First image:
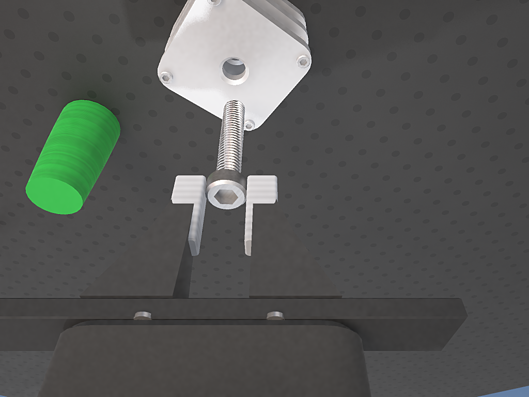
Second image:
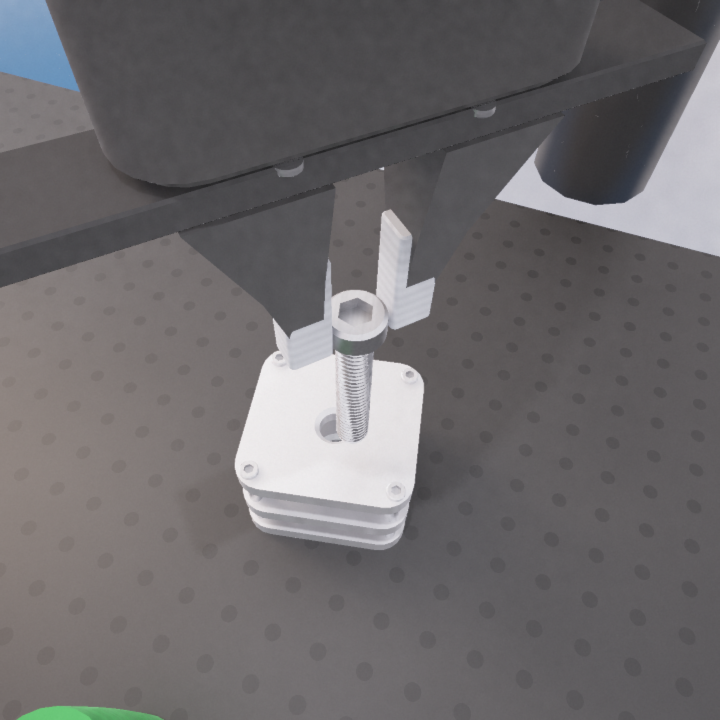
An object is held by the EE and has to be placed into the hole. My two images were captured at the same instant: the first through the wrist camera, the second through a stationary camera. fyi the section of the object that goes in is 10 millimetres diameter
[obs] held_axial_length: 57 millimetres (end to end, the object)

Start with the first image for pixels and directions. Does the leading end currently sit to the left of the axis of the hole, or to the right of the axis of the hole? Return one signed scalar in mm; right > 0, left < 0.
2
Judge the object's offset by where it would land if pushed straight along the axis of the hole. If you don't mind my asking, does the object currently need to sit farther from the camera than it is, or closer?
closer
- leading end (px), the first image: (234, 108)
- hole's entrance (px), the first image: (233, 71)
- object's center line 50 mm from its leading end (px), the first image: (227, 183)
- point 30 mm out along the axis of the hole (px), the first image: (229, 107)
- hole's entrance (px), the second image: (335, 425)
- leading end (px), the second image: (352, 430)
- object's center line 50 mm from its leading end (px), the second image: (355, 330)
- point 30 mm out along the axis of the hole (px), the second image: (334, 375)
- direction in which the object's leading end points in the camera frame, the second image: [-0.02, 0.58, 0.81]
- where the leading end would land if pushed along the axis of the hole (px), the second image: (351, 450)
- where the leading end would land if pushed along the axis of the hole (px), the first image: (236, 92)
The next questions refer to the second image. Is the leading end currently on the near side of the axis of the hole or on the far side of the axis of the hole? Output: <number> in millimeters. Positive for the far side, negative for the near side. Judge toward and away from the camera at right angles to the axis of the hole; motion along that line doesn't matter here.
-10
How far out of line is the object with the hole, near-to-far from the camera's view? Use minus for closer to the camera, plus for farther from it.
-10 mm
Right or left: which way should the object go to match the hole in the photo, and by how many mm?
Left, 5 mm
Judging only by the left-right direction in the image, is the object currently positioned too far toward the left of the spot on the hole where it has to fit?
No
